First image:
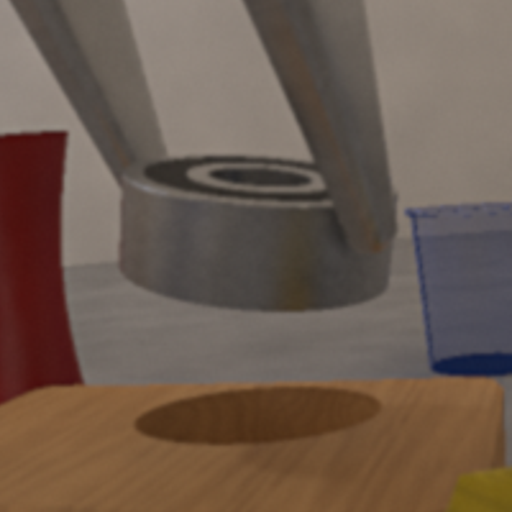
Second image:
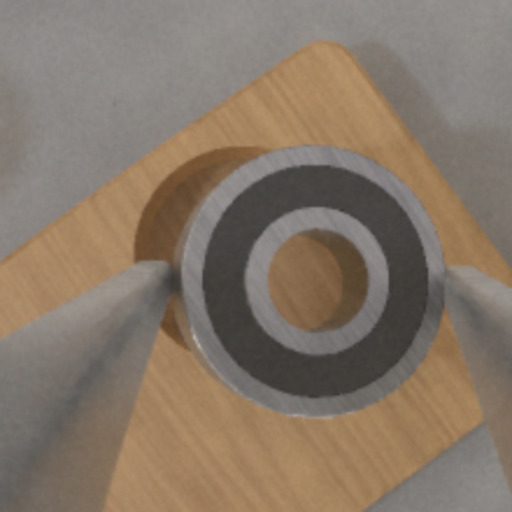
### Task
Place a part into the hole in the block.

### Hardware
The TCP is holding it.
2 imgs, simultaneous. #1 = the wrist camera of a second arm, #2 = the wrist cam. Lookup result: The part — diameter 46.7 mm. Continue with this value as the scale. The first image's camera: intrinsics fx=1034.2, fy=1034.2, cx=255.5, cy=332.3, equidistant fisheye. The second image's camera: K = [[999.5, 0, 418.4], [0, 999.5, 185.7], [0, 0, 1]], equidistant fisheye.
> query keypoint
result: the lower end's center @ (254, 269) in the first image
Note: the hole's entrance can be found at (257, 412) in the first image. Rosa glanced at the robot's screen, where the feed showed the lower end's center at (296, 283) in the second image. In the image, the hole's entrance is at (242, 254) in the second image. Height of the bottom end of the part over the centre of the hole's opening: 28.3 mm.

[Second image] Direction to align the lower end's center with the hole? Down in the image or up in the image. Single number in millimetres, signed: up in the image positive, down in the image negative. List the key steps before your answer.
Lower end at (296, 283), hole at (242, 254)
Gap along the axis ≈ 28.3 mm
Pushed straight in, it lands at (296, 290)
Its miss has a component of 34.2 px down in the image
Scale that way ≈ 4.69 px/mm
Offset = 34.2 / 4.69 = 7.3 mm
Answer: 7.3
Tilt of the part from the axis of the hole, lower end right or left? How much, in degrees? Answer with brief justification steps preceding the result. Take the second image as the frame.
Lower end at (296, 283)
10 mm back along its center line: (309, 282)
If it were straight, that would be at (296, 281)
The difference has a component of 13.3 px right
At about 5.71 px/mm, that's 13.3 / 5.71 = 2.3 mm
Its top leans asin(2.3 / 10) = 13° that way, so its lower end points left
Answer: Left, 13°
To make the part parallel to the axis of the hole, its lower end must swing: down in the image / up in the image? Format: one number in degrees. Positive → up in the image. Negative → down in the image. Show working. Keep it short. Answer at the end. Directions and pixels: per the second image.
Lower end at (296, 283)
10 mm back along its center line: (309, 282)
If it were straight, that would be at (296, 281)
The difference has a component of 0.4 px down in the image
At about 5.71 px/mm, that's 0.4 / 5.71 = 0.1 mm
Its top leans asin(0.1 / 10) = 1° that way, so its lower end points up in the image
Answer: -1
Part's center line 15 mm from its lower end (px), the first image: (260, 184)
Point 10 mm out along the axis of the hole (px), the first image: (253, 360)
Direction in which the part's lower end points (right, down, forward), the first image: [-0.06, 0.94, 0.33]
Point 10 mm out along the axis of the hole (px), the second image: (239, 251)
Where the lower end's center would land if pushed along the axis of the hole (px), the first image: (266, 429)
